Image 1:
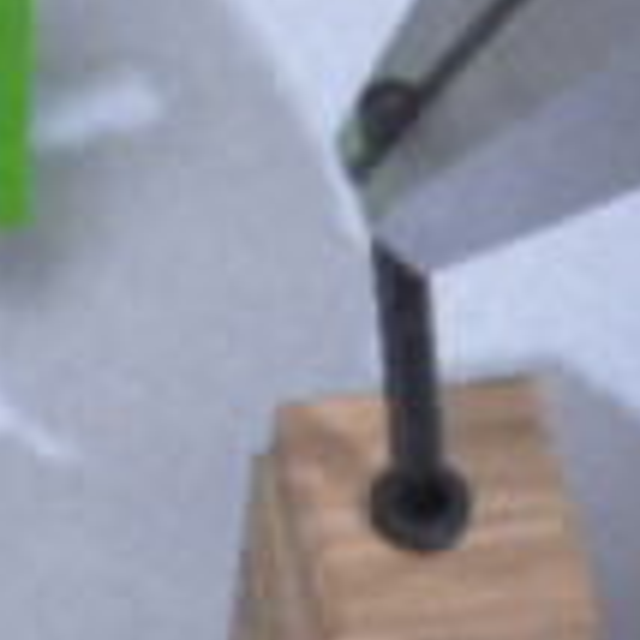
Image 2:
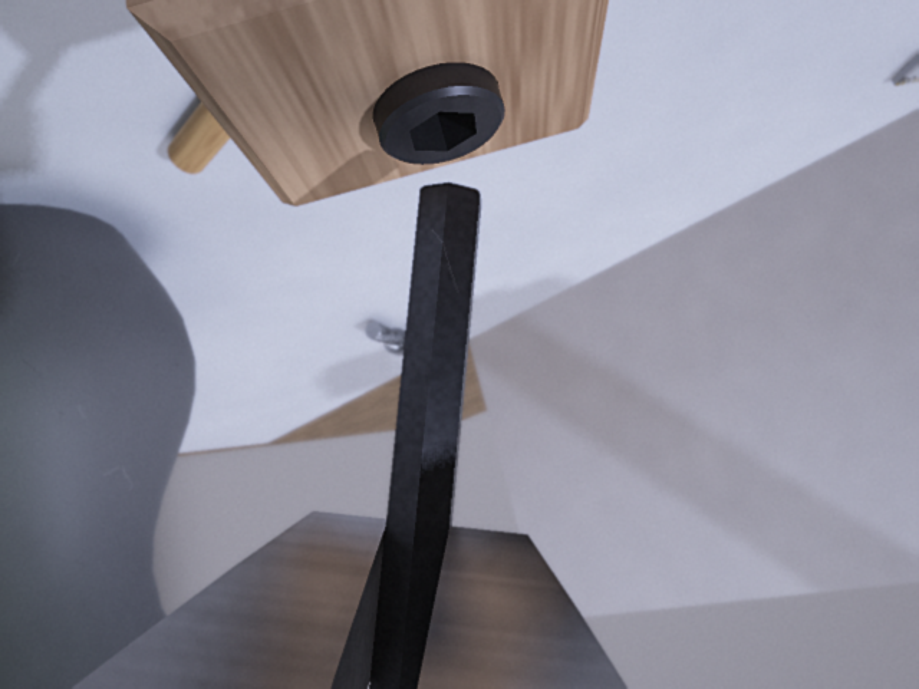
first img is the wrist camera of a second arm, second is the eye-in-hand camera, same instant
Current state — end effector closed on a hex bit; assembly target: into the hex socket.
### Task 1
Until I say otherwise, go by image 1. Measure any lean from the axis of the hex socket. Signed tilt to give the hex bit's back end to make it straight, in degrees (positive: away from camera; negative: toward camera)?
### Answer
-17°
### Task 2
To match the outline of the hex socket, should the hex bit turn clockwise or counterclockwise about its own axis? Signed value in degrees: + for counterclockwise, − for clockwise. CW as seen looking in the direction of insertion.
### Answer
0
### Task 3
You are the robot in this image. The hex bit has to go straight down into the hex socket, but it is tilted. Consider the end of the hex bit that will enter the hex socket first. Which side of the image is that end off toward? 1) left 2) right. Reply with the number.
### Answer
2
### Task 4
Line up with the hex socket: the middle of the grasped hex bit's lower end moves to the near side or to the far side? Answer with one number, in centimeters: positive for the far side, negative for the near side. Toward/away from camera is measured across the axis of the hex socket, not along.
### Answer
-0.02
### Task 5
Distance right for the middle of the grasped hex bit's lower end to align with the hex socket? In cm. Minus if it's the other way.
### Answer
0.09
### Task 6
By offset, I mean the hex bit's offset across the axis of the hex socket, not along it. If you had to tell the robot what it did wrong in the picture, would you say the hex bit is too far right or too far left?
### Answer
I'd say it's too far left.
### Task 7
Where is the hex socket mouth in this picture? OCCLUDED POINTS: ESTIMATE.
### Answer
(421, 497)
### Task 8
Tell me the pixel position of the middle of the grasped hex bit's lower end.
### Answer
(418, 465)
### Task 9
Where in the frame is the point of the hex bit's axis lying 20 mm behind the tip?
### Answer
(401, 268)
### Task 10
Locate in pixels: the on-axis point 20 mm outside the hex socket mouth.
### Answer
(451, 355)
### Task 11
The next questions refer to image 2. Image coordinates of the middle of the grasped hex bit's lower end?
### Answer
(451, 191)
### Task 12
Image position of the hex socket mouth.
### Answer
(443, 132)
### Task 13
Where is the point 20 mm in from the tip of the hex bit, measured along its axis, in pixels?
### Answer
(424, 471)
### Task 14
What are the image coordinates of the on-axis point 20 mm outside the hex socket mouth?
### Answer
(517, 397)
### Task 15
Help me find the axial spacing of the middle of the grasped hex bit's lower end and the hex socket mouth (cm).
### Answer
0.43
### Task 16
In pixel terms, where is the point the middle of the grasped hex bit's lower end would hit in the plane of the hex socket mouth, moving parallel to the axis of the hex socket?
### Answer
(437, 140)
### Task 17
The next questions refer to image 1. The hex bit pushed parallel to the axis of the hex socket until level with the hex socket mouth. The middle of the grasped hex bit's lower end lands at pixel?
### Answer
(412, 493)
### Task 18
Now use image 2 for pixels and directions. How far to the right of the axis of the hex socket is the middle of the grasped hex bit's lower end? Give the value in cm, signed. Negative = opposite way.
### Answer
-0.06
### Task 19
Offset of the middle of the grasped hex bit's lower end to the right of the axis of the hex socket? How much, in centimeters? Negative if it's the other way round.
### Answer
-0.06
